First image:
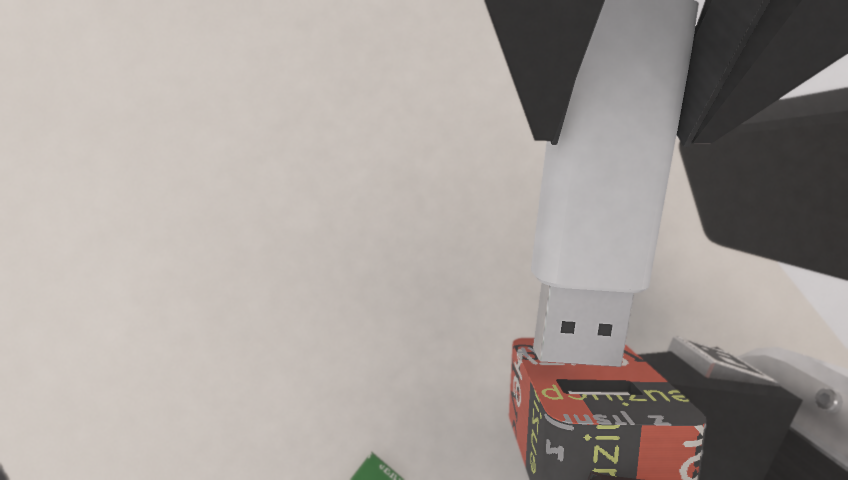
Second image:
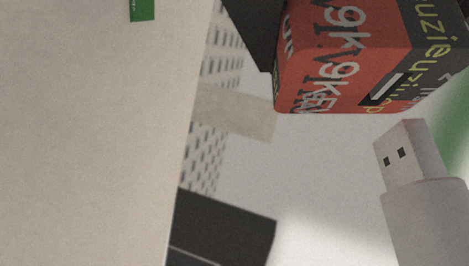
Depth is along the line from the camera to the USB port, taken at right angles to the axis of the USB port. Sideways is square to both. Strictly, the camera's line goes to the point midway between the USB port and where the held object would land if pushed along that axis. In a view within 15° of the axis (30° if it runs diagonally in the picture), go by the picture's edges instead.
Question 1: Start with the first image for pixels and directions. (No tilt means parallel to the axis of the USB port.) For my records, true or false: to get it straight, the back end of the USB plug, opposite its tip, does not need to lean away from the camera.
False
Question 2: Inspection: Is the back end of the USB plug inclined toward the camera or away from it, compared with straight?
The back end is inclined 2° toward the camera.
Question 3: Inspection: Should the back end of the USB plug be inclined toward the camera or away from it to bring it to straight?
The back end should be inclined 2° away from the camera.
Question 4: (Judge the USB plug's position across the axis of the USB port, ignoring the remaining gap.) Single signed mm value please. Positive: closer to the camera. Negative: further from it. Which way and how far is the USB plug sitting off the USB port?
5.9
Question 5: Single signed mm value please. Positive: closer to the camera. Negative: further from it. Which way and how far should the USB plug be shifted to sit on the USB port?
-5.9
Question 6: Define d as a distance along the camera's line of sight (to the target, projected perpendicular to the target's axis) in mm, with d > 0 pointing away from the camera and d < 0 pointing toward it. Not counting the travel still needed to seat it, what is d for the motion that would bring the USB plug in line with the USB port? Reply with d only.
5.9
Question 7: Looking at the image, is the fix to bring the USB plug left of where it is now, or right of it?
The fix is to bring it right.
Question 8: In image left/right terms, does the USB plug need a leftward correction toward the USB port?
No
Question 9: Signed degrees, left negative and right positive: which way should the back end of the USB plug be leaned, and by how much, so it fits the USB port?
-4°
